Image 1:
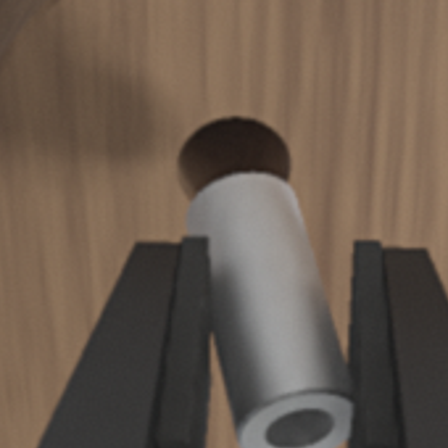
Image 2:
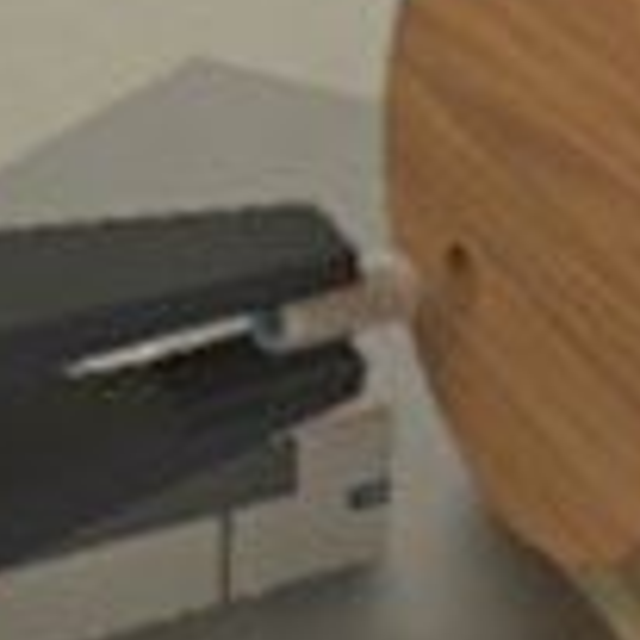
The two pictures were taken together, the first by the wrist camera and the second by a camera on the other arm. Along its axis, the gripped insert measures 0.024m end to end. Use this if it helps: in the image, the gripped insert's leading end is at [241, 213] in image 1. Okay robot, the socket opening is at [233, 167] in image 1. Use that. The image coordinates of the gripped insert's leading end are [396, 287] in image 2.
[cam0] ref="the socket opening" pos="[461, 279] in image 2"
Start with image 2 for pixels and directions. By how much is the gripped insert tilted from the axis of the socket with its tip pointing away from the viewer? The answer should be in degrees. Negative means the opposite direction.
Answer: 19

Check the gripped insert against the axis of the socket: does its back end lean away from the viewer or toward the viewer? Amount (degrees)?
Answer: toward, 19°

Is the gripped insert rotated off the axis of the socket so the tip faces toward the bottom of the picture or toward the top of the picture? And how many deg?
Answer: up, 2°

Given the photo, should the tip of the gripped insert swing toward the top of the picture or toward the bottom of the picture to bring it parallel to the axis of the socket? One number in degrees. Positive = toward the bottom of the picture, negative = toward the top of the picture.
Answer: 2

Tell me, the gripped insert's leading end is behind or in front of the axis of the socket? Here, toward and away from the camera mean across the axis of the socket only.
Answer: behind

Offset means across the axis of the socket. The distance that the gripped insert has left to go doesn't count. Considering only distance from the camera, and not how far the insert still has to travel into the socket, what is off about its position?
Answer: It is too far from the camera
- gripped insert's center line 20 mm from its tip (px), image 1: [288, 385]
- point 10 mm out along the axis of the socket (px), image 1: [241, 218]
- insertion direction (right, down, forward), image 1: [-0.07, -0.60, 0.80]
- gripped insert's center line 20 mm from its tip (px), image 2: [293, 310]
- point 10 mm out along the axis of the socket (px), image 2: [401, 289]
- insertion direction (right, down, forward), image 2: [0.91, -0.13, 0.39]
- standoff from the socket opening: 10 mm
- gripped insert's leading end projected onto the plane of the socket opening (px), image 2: [458, 277]
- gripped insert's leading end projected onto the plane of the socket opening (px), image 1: [233, 160]

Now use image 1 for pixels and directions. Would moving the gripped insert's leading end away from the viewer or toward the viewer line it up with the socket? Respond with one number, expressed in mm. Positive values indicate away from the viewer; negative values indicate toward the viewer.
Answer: 1

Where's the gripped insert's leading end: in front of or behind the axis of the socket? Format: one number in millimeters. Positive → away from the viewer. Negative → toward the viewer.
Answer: -1
